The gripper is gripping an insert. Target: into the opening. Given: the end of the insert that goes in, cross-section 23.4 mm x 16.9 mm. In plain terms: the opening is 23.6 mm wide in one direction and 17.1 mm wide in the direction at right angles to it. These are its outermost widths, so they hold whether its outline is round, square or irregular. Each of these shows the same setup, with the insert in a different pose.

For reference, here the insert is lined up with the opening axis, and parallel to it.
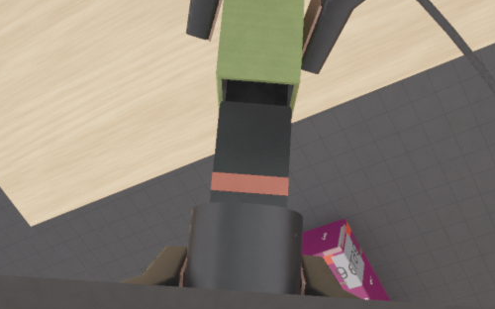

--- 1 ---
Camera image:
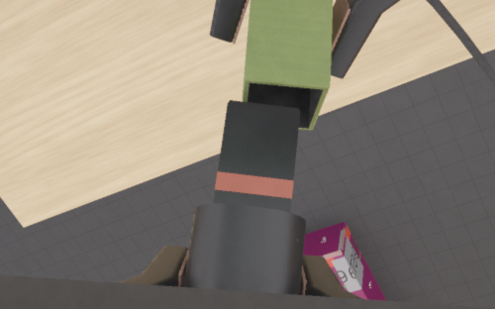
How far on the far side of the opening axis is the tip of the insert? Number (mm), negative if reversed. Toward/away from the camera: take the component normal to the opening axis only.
+2

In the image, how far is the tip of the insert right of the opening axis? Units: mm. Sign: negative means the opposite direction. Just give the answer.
-4

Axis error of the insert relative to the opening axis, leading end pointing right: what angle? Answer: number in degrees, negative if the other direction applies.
+3
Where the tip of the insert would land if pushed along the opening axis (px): (263, 109)

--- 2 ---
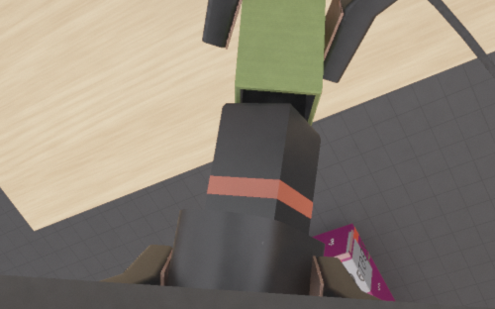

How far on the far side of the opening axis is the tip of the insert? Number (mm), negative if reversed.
0

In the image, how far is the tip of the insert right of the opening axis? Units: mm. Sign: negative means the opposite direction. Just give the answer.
0

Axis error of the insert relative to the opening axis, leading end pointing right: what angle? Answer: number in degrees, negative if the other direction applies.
+5
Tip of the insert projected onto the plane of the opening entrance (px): (275, 113)

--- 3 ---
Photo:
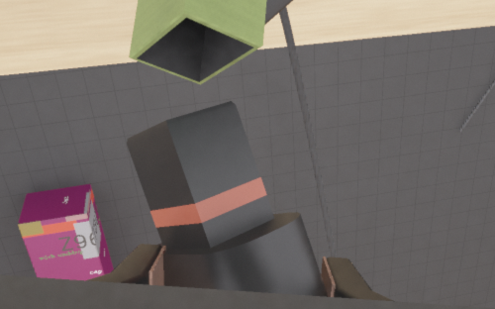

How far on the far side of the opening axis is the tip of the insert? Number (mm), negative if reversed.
+3

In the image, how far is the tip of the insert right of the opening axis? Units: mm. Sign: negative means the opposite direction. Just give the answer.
-2

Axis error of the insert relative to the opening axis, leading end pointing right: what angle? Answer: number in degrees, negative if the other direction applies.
-26
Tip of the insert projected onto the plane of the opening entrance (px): (185, 58)

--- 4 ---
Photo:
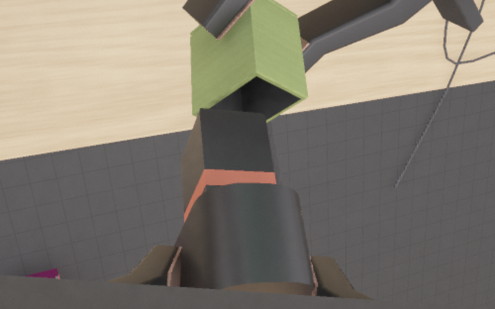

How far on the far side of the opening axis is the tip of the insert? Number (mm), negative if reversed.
-3

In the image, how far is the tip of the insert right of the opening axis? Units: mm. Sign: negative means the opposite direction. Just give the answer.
-8

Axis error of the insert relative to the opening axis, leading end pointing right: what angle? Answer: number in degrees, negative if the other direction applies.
-3
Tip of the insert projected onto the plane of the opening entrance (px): (219, 102)

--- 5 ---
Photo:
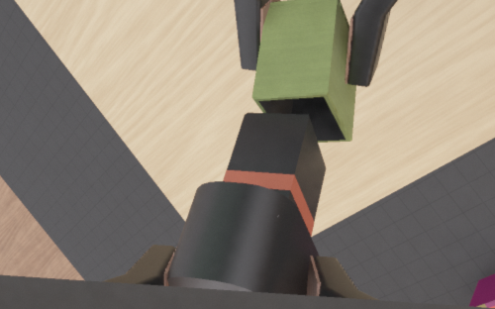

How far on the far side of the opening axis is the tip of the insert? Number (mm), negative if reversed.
+1

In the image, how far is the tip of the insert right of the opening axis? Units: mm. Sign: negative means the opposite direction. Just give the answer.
-4

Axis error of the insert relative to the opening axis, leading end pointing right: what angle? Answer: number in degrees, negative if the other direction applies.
+6
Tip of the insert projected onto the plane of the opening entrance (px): (290, 122)

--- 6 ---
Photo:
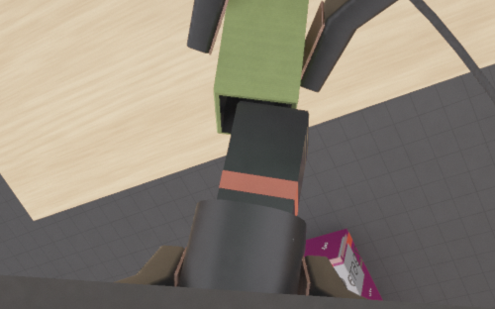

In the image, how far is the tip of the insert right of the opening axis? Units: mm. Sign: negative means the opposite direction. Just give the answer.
+6

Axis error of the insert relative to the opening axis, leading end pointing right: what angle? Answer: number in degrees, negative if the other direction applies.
+4
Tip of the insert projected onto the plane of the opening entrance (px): (276, 121)

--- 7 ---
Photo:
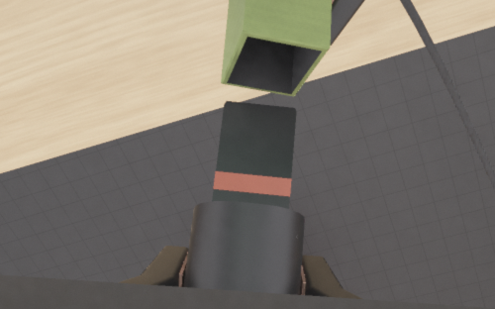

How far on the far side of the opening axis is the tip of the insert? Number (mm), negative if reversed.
+12

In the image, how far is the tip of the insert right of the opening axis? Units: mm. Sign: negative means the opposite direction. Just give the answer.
-2

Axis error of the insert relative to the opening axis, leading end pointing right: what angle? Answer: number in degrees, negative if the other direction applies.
+1
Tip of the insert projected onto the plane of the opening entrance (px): (261, 89)
